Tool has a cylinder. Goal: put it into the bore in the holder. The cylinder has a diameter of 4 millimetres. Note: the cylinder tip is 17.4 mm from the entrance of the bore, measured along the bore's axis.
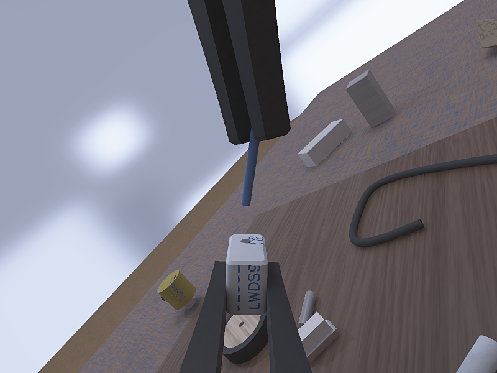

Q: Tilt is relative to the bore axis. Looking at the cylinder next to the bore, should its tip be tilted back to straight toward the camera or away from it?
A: Its tip should be tilted back toward the camera.

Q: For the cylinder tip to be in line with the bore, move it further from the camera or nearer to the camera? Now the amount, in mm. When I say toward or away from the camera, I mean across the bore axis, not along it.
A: 1 mm further

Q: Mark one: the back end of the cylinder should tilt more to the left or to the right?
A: left

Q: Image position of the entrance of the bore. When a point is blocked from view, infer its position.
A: (246, 241)

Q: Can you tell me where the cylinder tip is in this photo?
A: (245, 204)

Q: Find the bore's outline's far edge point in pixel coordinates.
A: (246, 238)

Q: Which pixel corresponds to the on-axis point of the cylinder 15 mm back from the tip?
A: (250, 171)

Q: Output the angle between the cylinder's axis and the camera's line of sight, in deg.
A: 66

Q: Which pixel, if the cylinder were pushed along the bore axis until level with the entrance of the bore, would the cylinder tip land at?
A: (245, 242)

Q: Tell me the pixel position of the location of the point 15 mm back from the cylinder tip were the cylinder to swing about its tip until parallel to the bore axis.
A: (245, 170)
